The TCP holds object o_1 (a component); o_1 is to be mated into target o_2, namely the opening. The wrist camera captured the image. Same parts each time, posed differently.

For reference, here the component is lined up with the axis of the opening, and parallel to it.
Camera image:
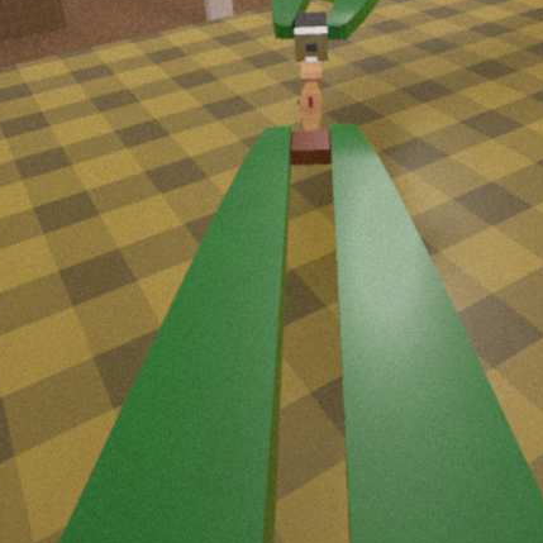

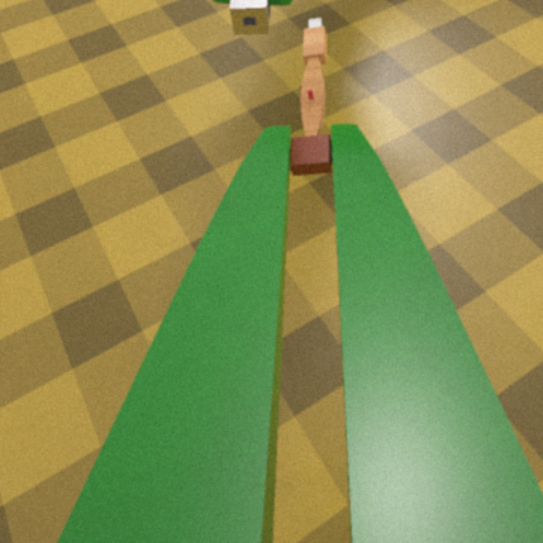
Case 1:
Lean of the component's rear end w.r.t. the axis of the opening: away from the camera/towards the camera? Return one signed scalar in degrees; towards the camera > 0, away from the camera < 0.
-2
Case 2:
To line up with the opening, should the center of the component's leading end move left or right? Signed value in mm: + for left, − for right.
21.7
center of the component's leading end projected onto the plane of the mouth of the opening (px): (315, 21)
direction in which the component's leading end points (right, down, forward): [0.02, -0.73, 0.68]
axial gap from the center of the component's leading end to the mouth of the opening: 0.3 mm

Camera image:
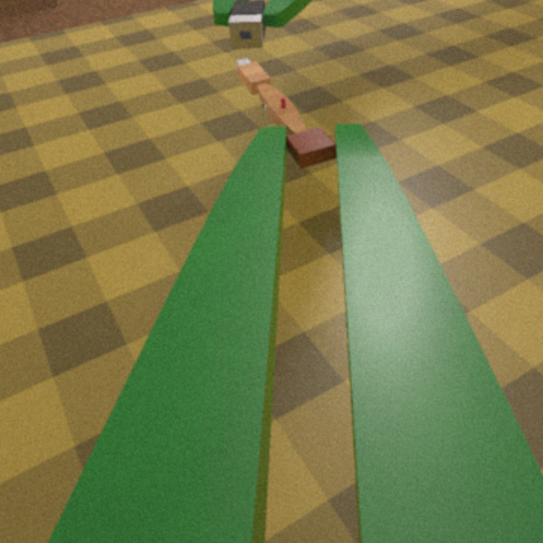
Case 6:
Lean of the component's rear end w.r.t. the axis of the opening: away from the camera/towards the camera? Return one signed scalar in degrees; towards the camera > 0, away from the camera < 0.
6
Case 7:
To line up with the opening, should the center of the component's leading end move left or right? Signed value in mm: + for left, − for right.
0.8
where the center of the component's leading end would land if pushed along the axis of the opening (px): (248, 32)
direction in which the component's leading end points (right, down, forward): [-0.41, -0.47, 0.78]
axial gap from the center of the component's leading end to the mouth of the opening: 26.2 mm
